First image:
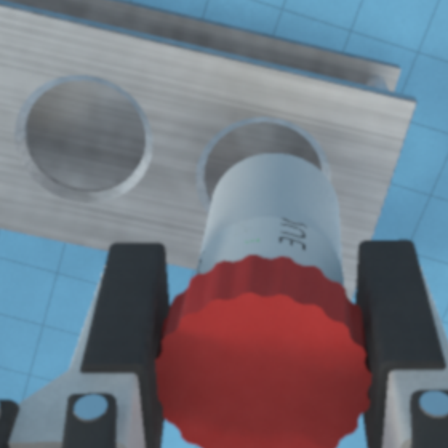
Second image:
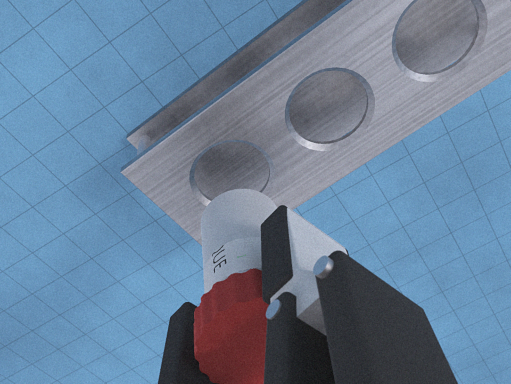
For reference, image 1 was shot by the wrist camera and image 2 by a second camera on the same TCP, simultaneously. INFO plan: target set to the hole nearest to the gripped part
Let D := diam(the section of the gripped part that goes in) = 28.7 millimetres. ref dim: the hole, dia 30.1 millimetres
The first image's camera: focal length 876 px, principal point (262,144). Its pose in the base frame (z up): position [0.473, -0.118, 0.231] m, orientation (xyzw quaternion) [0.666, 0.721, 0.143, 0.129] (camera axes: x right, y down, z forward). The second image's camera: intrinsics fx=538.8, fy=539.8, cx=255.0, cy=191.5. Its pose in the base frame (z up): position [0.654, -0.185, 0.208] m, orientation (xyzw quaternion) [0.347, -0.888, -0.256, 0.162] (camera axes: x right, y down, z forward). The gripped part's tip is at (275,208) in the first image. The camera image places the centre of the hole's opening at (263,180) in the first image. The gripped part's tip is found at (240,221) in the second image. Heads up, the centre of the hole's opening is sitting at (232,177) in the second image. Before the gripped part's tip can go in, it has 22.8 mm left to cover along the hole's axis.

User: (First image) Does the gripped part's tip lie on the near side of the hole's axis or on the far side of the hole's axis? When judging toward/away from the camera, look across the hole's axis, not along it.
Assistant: near side

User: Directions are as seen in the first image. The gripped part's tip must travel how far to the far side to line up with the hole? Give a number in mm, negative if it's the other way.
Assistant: 3.3

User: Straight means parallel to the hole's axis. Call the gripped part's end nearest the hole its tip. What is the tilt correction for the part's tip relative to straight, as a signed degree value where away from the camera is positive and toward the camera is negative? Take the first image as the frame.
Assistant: +2°

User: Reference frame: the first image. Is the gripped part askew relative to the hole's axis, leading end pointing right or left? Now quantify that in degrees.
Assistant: right, 3°

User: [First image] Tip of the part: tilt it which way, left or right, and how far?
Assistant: 3° to the left

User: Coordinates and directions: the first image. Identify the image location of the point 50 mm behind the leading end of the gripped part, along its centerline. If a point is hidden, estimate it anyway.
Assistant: (264,345)

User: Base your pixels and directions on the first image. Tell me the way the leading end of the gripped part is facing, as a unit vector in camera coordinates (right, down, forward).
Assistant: [0.05, -0.41, 0.91]

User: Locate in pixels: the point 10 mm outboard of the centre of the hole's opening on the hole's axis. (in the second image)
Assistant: (234,192)

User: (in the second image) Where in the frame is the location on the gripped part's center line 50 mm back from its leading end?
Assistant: (257,319)

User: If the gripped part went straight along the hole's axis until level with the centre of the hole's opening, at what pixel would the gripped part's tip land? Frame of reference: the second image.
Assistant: (235,186)

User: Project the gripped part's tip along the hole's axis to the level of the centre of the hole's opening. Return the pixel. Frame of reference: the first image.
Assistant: (273,168)

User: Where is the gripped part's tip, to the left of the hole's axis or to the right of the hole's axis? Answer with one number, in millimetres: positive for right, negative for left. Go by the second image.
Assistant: 0.5

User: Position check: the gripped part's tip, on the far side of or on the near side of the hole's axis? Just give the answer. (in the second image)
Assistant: far side

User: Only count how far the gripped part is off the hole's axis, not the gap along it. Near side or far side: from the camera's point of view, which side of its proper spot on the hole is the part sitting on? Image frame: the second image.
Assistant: Far side
